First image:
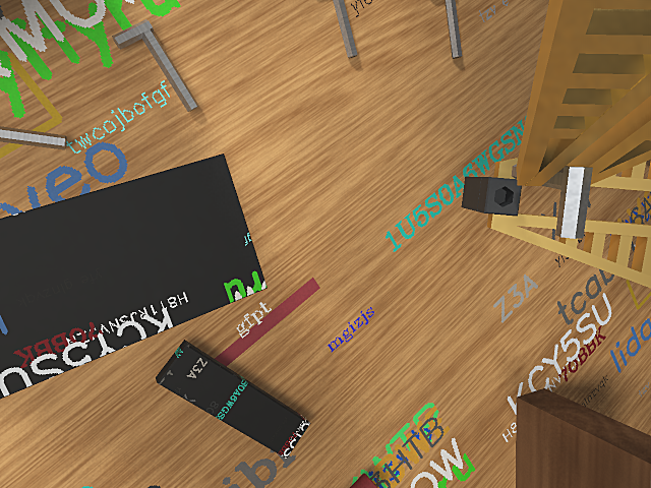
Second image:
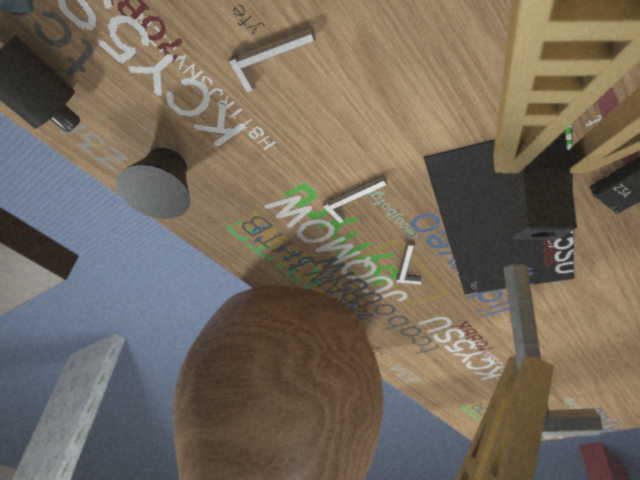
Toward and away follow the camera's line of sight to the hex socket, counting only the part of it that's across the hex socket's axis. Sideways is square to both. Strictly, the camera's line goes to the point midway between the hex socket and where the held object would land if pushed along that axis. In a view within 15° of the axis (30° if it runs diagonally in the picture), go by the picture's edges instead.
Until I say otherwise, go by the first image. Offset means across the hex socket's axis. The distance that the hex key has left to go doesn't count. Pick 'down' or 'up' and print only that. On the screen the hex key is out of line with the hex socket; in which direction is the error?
up
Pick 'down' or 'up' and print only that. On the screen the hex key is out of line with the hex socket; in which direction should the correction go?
down
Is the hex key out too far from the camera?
Yes
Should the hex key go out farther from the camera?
No
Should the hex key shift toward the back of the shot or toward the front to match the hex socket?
Toward the front
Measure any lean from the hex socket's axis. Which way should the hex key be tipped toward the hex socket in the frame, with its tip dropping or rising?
dropping
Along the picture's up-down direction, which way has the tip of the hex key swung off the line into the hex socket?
Upward
